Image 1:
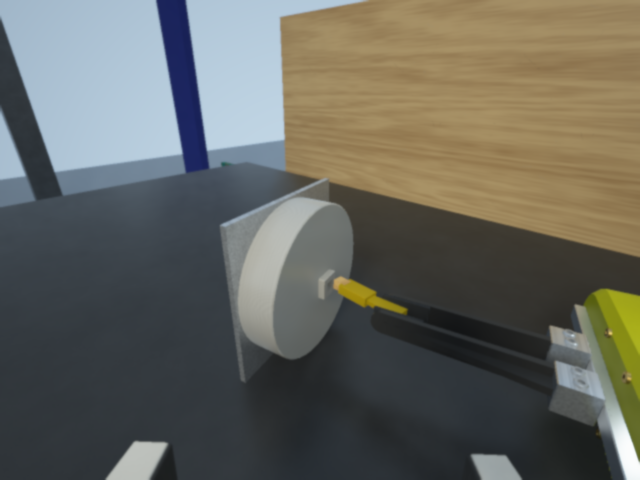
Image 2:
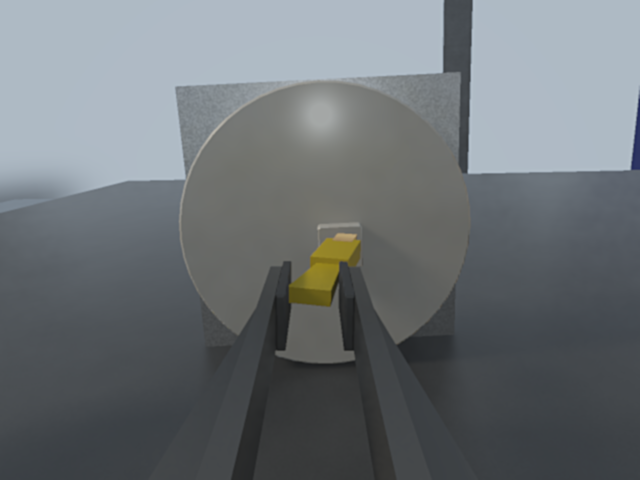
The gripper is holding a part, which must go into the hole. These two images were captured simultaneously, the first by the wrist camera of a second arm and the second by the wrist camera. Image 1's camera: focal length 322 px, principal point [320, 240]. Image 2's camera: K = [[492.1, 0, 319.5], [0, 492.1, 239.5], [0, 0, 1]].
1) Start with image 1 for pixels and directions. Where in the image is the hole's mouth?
[329, 285]
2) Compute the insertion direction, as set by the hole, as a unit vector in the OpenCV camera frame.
[-0.87, -0.22, 0.45]
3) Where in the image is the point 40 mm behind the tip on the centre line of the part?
[383, 306]
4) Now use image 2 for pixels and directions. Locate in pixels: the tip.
[347, 243]
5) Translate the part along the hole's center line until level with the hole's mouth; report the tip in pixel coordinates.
[346, 239]
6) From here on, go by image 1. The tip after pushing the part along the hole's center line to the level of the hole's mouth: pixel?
[331, 280]
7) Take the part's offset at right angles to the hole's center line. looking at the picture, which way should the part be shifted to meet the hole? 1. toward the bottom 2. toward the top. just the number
1
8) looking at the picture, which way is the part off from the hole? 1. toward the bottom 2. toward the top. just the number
2
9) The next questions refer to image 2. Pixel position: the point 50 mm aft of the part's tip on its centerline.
[312, 292]
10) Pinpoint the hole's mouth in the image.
[340, 247]
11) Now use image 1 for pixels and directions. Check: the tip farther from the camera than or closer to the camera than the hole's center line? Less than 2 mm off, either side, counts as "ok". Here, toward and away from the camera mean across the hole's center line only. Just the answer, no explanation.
ok
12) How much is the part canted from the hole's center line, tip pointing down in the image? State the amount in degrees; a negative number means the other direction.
-9
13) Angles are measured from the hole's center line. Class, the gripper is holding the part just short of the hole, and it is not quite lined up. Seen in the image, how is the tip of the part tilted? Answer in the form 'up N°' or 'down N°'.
up 9°
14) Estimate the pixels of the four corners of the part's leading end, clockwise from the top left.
[333, 279], [340, 276], [339, 284], [333, 288]
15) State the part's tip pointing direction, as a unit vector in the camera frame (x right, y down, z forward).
[-0.71, -0.31, 0.63]
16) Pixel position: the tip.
[336, 282]
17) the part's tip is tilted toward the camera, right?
no
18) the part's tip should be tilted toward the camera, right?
yes
